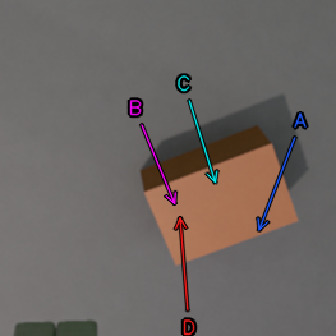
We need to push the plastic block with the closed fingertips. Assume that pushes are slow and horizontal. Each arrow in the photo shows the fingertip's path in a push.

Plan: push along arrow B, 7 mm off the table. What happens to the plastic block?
It slides, and turns counterclockwise by about 40° (seen from above).
